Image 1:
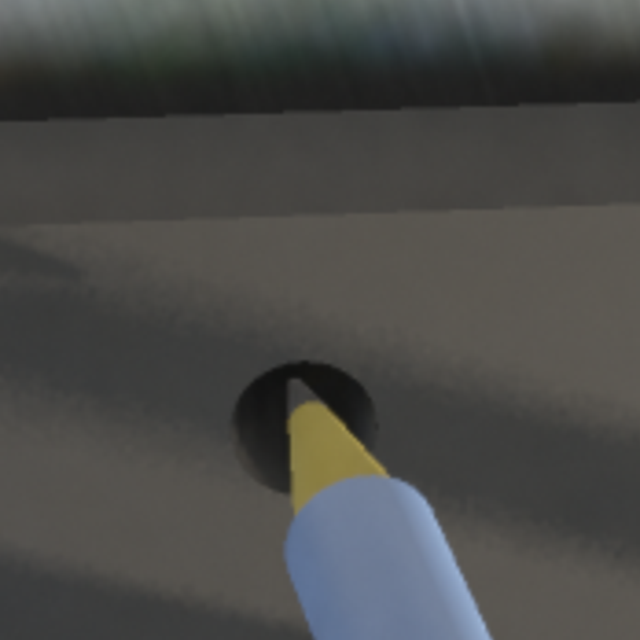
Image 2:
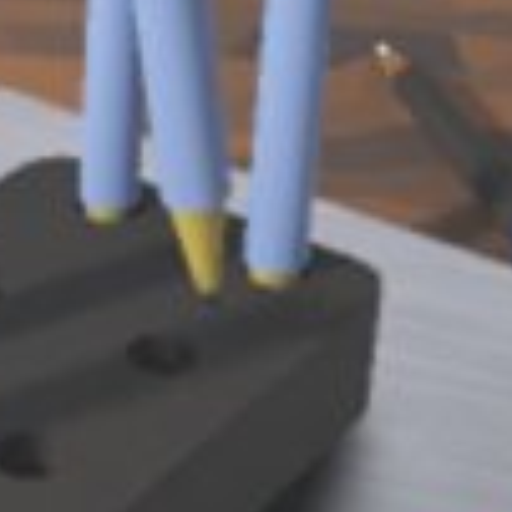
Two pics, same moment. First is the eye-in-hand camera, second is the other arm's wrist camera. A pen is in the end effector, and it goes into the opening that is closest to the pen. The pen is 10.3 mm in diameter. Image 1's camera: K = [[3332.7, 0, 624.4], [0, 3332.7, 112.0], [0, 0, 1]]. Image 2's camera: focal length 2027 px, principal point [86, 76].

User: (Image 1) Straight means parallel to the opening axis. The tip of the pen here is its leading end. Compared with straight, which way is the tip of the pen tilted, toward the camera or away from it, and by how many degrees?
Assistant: Toward the camera, 5.5°
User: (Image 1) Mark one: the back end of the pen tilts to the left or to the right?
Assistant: right
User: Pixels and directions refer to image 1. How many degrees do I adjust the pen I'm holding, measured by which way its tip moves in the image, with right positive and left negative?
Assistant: 9.7°
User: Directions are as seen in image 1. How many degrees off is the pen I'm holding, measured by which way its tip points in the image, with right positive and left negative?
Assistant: -9.7°
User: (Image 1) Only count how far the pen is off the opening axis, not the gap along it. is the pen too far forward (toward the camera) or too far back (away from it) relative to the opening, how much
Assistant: too far forward, 8.0 mm
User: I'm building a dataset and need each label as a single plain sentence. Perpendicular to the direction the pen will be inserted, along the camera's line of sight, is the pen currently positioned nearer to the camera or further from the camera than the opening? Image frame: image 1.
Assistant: It is positioned nearer to the camera.
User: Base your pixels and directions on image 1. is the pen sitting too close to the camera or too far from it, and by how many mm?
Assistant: too close to the camera, 8.0 mm
